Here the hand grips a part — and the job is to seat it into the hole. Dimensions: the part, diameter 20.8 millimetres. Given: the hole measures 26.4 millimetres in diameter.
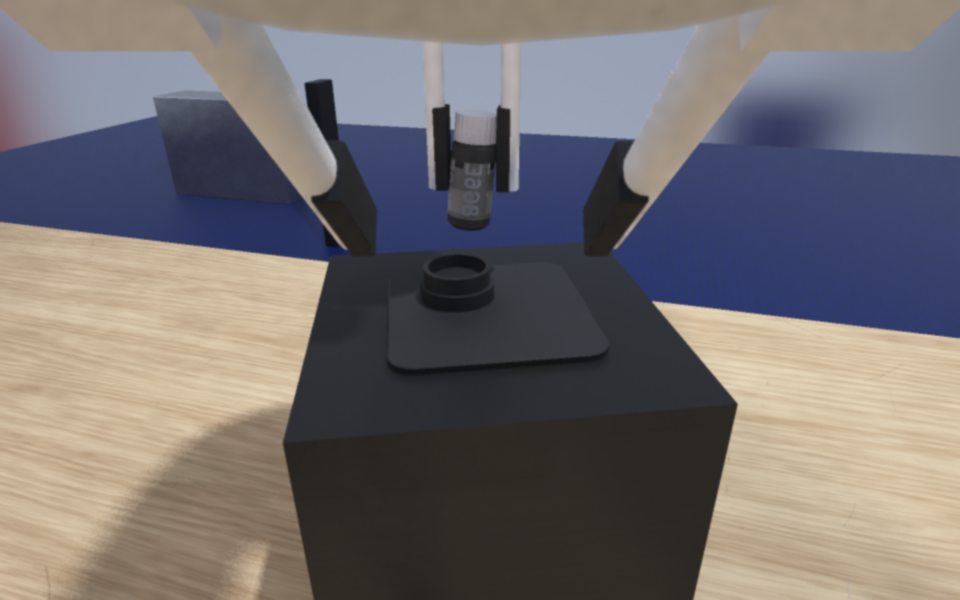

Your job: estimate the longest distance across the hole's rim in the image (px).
58
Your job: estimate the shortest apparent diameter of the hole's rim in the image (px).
23
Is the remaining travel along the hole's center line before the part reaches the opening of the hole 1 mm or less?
No
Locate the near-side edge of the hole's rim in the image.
(456, 277)
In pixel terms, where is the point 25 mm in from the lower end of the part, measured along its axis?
(472, 174)
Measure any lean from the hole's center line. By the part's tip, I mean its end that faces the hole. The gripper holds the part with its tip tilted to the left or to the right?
The tip is tilted to the left.
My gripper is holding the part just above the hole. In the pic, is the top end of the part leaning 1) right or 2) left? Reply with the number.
1
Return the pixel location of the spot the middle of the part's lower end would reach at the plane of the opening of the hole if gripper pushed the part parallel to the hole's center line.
(468, 241)
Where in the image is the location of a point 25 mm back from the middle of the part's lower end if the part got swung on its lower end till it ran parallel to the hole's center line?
(467, 174)
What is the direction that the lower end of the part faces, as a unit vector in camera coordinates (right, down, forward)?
[-0.09, 0.89, 0.44]
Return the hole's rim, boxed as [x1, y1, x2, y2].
[427, 254, 486, 278]
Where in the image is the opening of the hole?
(456, 265)
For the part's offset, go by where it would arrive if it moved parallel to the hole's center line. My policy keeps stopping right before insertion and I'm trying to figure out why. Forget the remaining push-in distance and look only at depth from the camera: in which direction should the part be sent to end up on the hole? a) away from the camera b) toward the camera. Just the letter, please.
b
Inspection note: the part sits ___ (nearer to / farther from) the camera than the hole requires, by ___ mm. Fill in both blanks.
Farther from, 29.5 mm
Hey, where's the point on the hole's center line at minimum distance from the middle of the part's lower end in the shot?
(456, 247)
